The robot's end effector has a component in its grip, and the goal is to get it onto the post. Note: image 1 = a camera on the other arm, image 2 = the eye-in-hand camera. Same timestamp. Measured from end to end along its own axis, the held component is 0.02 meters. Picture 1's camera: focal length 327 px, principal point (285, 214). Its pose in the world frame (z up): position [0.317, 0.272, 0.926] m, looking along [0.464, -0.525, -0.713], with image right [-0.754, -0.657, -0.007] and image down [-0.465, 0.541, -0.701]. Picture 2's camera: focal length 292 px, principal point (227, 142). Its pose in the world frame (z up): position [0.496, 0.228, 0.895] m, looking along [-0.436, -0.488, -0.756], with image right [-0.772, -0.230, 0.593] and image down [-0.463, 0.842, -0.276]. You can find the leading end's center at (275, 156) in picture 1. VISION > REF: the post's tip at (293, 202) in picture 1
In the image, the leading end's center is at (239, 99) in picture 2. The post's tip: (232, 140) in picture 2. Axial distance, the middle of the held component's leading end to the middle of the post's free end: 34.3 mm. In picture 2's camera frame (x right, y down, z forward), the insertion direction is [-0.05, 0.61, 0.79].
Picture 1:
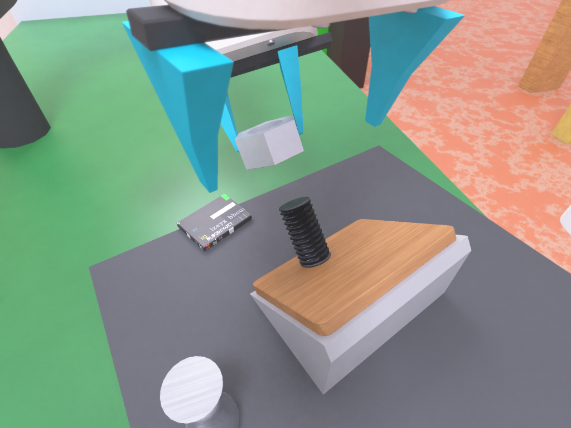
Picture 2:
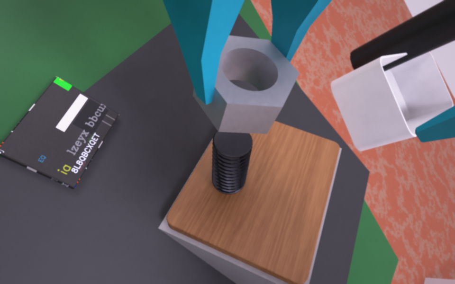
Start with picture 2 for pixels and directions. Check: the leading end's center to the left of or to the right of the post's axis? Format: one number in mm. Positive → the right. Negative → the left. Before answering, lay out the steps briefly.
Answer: Leading end at (239, 99), post at (232, 140)
Gap along the axis ≈ 34.3 mm
Pushed straight on, it lands at (234, 142)
Its miss has a component of 1.7 px to the right
Scale that way ≈ 1.75 px/mm
Offset = 1.7 / 1.75 = 1.0 mm
Answer: 1.0
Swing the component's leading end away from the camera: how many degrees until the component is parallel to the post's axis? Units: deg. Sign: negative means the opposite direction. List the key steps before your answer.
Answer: Leading end at (239, 99)
20 mm back along its center line: (250, 69)
If it were straight, that would be at (243, 64)
The difference has a component of 2.9 px nearer to the camera
At about 1.5 px/mm, that's 2.9 / 1.5 = 1.9 mm
Its back end leans asin(1.9 / 20) = 5° that way, so its leading end points further from the camera
Answer: -5
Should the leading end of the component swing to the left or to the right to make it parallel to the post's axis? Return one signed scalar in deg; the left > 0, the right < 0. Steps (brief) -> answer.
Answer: Leading end at (239, 99)
20 mm back along its center line: (250, 69)
If it were straight, that would be at (243, 64)
The difference has a component of 7.1 px to the right
At about 2.38 px/mm, that's 7.1 / 2.38 = 3.0 mm
Its back end leans asin(3.0 / 20) = 9° that way, so its leading end points to the left
Answer: -9
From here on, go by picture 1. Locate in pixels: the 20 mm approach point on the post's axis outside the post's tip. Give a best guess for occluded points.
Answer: (283, 175)
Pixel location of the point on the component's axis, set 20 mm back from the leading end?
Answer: (265, 127)
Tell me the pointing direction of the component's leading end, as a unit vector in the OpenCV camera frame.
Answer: [0.31, 0.87, 0.39]
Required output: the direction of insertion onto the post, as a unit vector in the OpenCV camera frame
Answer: [0.36, 0.91, 0.22]
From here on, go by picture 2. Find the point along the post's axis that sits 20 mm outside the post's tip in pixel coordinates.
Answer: (235, 116)
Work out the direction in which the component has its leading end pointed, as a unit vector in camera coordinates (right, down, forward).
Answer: [-0.19, 0.50, 0.84]
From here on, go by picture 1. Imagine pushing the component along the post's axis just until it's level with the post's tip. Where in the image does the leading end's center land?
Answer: (293, 203)
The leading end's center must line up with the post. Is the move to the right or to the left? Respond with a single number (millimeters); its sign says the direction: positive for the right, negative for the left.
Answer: 0.6
